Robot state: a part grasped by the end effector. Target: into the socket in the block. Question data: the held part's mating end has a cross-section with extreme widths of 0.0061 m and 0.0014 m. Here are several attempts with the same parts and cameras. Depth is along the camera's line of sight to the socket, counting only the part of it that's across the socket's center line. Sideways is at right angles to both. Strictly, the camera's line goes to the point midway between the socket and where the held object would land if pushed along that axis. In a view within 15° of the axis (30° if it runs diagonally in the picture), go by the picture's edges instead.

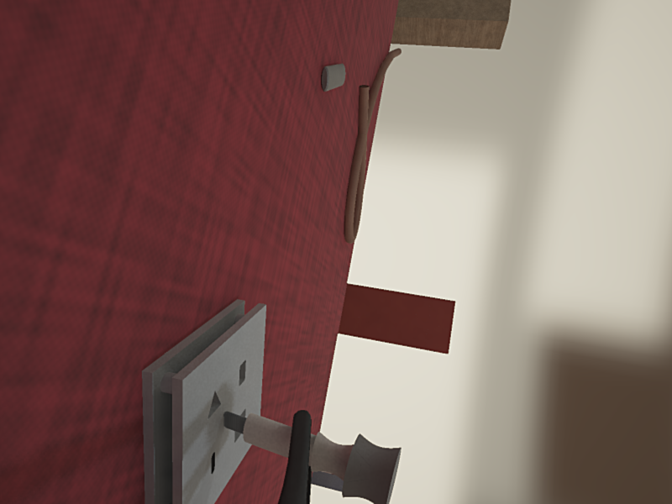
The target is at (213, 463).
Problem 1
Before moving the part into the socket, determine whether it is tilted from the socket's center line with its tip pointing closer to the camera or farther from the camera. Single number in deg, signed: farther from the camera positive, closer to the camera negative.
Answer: 3
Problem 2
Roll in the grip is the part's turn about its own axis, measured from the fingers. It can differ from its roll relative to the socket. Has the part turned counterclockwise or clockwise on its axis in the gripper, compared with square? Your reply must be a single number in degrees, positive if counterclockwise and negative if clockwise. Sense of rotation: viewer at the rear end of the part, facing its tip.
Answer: 0
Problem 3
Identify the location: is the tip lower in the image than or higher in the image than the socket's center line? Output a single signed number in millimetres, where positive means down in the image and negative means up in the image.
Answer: -12
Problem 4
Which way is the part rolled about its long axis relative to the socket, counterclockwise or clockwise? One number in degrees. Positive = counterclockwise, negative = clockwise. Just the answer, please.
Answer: 8
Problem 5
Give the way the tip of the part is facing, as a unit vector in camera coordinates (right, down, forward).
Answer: [-0.94, -0.20, 0.29]
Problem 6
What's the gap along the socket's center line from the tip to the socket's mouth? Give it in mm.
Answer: 0 mm

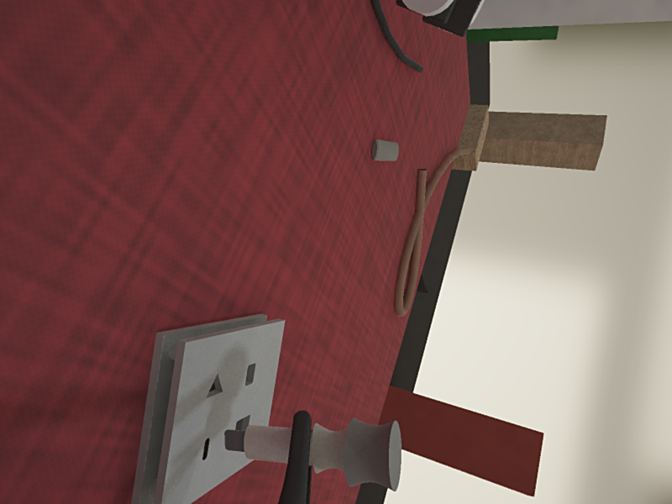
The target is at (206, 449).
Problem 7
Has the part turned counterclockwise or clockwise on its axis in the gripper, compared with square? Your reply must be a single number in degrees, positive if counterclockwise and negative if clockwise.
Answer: -22
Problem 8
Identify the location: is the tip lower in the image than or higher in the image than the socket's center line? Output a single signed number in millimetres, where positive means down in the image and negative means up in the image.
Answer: -5
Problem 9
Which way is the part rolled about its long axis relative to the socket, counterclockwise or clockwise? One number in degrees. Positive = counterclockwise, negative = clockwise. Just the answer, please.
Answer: 0
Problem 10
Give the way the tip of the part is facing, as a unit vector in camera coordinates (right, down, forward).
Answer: [-0.94, 0.06, 0.33]
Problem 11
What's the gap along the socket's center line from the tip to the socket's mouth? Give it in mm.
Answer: 7 mm

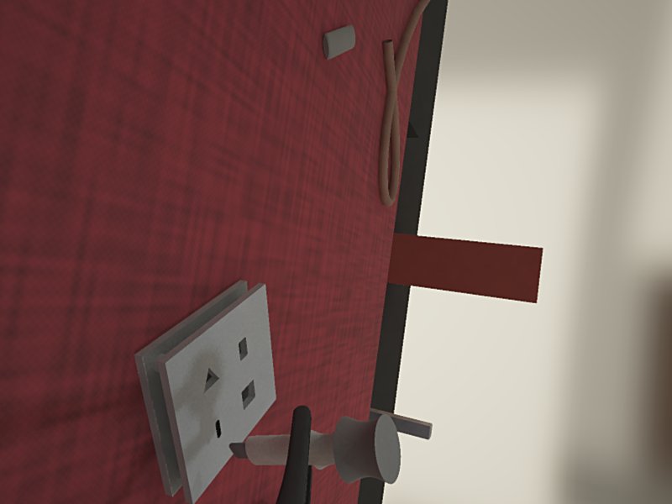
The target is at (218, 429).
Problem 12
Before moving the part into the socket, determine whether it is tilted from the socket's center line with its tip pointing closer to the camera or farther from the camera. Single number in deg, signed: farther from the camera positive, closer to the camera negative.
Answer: 14
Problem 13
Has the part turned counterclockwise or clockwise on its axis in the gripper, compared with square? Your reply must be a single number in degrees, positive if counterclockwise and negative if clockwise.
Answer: 7
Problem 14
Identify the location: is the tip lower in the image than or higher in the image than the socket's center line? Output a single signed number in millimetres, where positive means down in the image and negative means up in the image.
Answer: 5
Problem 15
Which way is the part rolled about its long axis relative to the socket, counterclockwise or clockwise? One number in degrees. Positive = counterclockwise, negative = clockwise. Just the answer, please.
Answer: 7
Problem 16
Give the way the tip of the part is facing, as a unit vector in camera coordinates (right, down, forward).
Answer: [-0.87, 0.21, 0.44]
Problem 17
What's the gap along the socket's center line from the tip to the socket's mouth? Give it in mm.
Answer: 10 mm

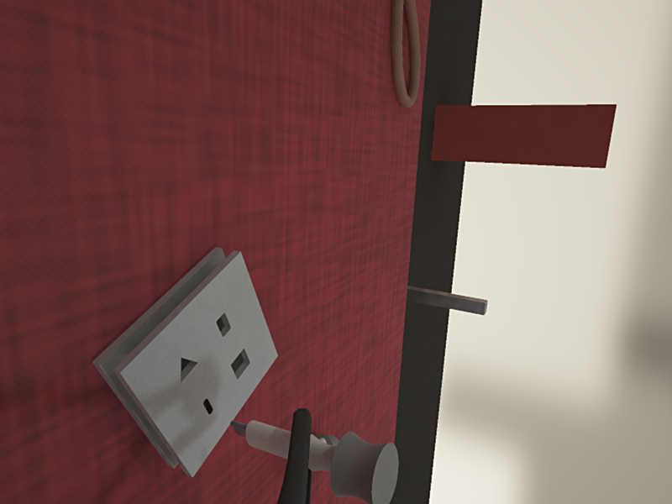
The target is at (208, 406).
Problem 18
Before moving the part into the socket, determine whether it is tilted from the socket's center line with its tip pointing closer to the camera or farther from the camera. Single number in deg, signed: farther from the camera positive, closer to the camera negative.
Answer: 7
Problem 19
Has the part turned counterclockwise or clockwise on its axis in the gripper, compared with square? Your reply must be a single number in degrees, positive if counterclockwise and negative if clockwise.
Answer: 15
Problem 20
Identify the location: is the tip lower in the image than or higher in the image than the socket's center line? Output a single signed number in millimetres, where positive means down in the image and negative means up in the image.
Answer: 3
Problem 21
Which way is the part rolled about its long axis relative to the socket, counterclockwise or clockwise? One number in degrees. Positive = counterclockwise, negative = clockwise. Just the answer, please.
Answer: -2
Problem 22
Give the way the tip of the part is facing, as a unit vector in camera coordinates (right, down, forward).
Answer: [-0.86, -0.04, 0.51]
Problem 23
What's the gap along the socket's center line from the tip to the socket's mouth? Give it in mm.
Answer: 11 mm

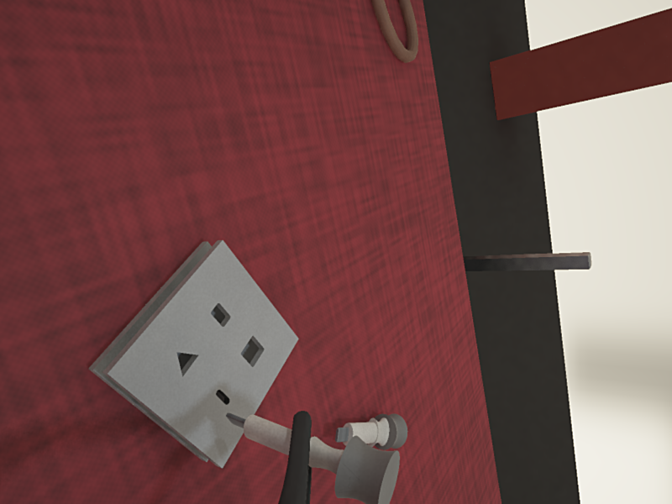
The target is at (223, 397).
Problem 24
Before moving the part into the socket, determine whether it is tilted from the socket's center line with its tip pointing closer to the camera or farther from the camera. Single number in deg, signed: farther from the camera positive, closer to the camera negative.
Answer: -16
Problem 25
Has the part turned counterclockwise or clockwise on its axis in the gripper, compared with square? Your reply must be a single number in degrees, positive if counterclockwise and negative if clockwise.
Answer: 25
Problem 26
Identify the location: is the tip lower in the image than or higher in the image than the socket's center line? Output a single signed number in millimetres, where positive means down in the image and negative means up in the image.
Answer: 5
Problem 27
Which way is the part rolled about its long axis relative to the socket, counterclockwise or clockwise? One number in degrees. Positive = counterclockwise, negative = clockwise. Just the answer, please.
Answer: 1
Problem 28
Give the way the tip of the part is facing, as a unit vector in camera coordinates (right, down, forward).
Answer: [-0.89, -0.17, 0.42]
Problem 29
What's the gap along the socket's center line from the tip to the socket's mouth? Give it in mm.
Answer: 8 mm

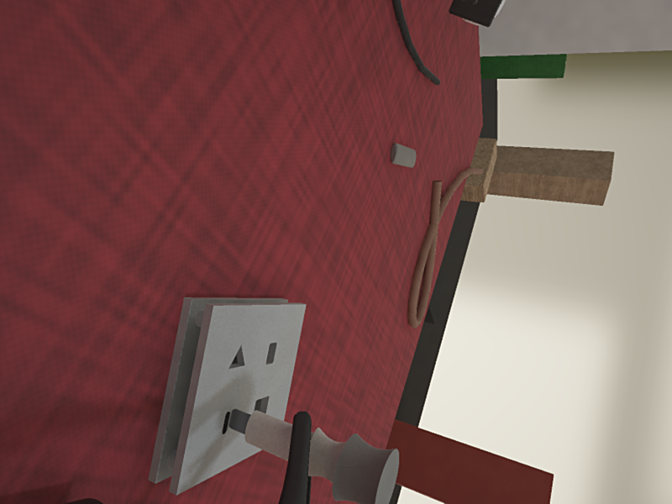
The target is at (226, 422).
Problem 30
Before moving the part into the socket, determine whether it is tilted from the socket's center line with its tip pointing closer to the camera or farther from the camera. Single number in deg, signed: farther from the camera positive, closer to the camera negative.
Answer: 1
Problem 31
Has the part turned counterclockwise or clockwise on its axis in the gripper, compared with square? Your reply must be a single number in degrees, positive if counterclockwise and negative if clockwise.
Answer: -29
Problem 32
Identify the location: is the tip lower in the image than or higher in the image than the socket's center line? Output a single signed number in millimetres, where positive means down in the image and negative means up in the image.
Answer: -2
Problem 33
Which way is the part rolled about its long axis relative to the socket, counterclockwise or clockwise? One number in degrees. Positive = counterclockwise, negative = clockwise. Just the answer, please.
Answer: -3
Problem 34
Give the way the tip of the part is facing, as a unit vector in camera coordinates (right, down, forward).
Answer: [-0.88, -0.15, 0.46]
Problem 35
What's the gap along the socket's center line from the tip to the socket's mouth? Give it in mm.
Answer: 0 mm

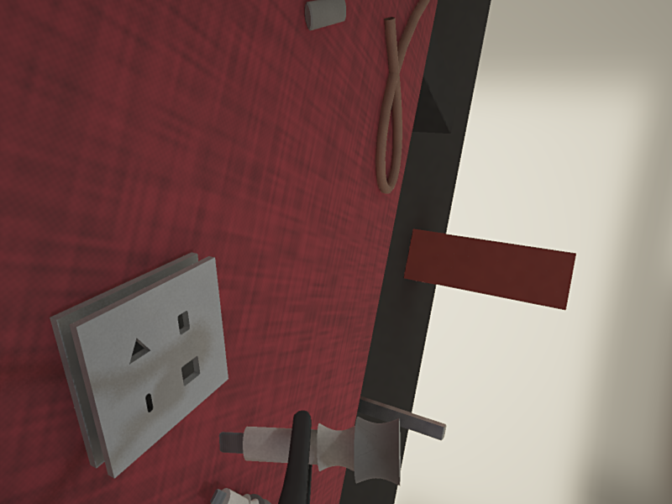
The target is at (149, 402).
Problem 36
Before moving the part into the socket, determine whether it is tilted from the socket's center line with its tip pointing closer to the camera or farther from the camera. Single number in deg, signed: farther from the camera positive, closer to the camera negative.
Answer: -8
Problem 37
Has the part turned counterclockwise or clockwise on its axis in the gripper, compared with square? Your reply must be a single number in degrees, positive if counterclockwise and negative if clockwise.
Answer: -16
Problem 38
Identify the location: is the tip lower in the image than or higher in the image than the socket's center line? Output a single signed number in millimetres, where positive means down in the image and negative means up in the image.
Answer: 2
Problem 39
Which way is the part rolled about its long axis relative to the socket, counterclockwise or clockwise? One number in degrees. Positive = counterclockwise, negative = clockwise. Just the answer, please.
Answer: -15
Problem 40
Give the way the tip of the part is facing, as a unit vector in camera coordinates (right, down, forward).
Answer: [-0.99, 0.02, 0.16]
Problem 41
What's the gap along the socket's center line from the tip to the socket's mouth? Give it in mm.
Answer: 28 mm

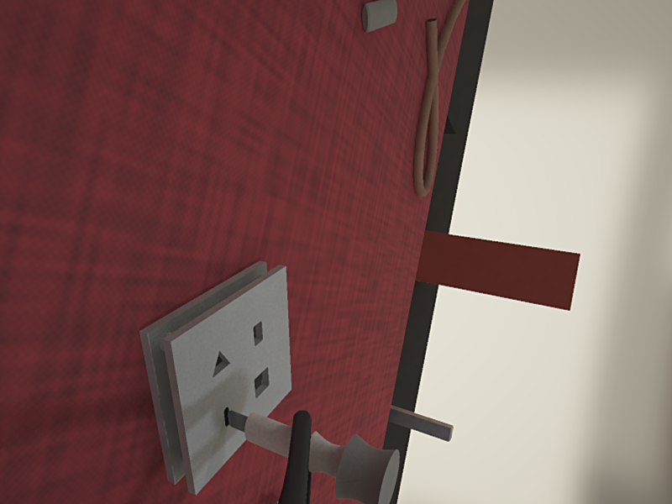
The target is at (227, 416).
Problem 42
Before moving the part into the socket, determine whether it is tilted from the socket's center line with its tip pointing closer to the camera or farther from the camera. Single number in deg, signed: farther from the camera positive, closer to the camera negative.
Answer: 0
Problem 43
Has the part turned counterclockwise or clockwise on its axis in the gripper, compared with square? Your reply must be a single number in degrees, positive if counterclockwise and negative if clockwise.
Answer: 0
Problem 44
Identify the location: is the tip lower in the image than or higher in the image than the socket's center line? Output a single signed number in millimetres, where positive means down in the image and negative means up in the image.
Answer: 0
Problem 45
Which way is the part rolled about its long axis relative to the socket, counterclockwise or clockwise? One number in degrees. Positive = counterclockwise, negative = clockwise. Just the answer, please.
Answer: 0
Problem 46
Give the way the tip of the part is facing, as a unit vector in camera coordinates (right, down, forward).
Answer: [-0.89, -0.17, 0.42]
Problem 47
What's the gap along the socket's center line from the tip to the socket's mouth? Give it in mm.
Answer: 1 mm
